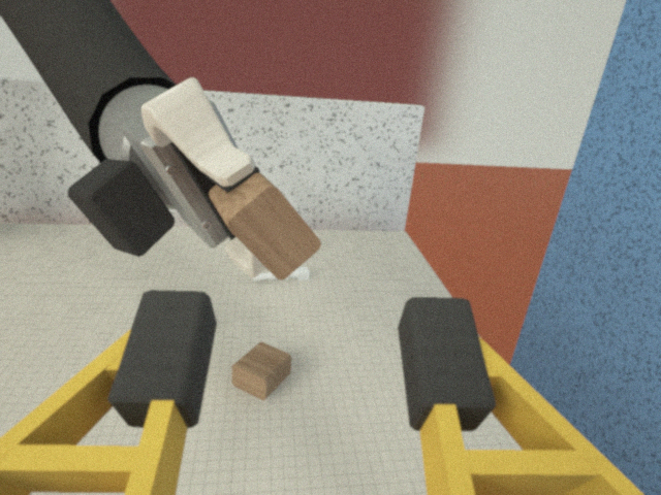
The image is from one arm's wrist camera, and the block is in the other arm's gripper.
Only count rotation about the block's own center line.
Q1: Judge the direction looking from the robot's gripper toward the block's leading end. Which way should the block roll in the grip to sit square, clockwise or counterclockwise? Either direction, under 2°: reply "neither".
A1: counterclockwise
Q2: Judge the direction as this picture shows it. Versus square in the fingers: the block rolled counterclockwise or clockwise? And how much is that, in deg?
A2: counterclockwise, 11°
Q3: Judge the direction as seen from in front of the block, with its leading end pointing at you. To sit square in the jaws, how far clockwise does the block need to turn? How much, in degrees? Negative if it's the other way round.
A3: 11
